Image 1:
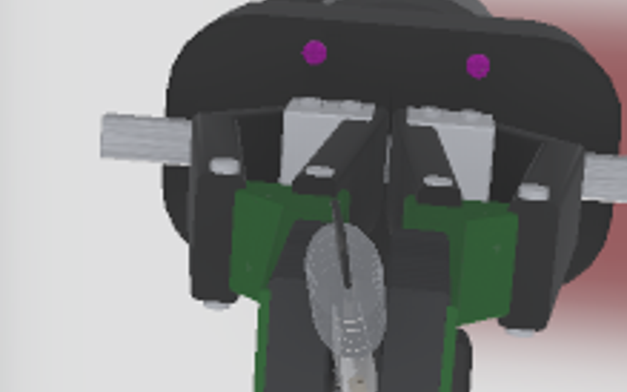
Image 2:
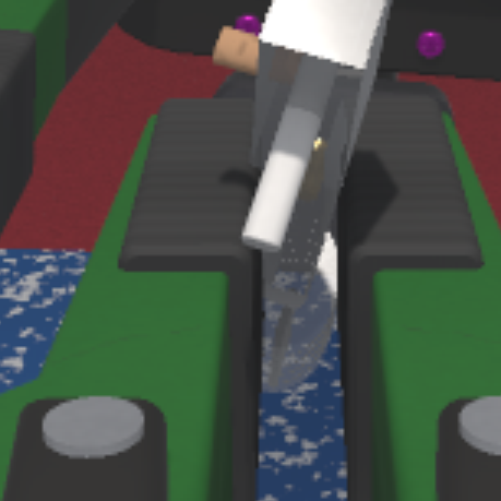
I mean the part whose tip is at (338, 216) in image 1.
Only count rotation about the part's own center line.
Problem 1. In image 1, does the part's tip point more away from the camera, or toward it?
Toward

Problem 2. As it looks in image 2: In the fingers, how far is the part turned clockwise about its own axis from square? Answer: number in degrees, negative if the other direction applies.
17

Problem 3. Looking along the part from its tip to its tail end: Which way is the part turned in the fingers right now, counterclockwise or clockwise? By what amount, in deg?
Counterclockwise, 17 degrees

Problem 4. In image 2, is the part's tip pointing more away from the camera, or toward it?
Away
